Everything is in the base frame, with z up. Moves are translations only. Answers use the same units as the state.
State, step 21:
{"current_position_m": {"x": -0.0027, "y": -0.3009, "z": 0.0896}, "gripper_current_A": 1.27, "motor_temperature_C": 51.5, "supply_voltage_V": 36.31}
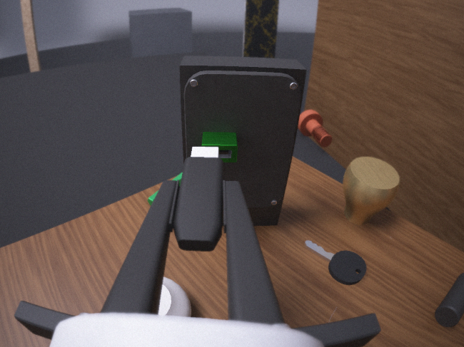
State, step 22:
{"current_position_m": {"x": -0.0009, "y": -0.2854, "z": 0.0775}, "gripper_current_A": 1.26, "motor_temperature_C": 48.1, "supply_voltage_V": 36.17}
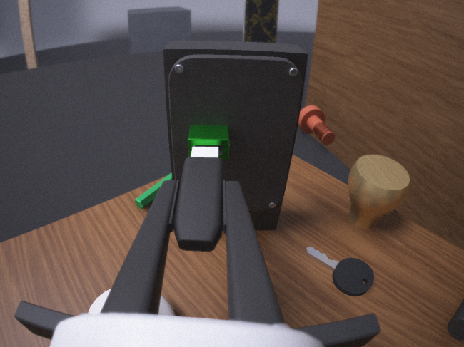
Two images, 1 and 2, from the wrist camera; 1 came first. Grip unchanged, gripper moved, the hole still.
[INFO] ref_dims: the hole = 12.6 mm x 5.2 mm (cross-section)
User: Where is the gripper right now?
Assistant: {"x": -0.0009, "y": -0.2854, "z": 0.0775}
